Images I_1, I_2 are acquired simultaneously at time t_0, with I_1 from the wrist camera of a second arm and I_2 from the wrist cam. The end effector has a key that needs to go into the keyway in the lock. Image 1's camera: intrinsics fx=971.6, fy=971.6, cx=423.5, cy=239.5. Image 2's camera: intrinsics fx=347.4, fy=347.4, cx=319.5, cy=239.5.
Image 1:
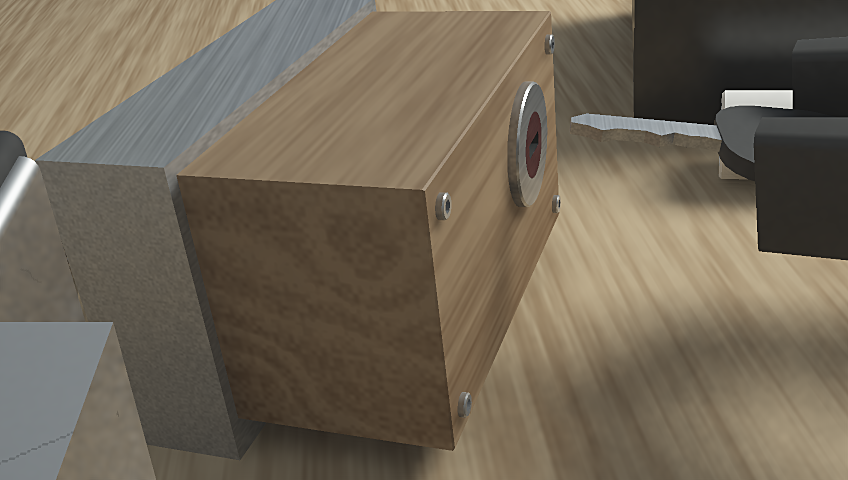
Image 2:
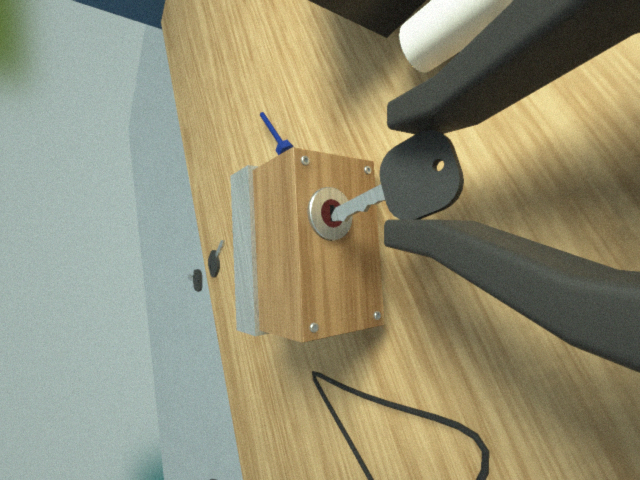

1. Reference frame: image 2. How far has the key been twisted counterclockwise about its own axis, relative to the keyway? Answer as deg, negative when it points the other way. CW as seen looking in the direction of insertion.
0

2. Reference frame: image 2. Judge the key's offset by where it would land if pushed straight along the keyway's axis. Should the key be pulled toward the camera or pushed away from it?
pushed

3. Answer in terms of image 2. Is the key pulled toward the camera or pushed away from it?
pulled

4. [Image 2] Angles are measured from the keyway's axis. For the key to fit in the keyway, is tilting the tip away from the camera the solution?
Yes

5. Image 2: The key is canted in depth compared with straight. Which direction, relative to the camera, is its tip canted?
Toward the camera

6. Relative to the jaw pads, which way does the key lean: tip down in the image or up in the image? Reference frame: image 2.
down

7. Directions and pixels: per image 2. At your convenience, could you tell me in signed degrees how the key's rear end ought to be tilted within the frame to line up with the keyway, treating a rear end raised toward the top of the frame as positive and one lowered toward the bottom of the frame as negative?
-11°

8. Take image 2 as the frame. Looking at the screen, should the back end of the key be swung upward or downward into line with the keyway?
downward

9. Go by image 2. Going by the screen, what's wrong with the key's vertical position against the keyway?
It's low
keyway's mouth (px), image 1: [533, 145]
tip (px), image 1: [570, 125]
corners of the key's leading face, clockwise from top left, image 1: [571, 117], [571, 122], [569, 133], [569, 129]
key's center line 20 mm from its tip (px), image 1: [678, 135]
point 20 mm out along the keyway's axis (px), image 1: [637, 149]
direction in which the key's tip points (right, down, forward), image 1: [-0.99, -0.10, 0.05]
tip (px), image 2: [333, 218]
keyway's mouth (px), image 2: [332, 213]
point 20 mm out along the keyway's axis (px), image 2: [362, 206]
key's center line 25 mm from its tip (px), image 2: [380, 195]
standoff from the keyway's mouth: 8.2 mm
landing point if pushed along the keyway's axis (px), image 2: [322, 221]
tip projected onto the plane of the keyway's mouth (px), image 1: [527, 124]
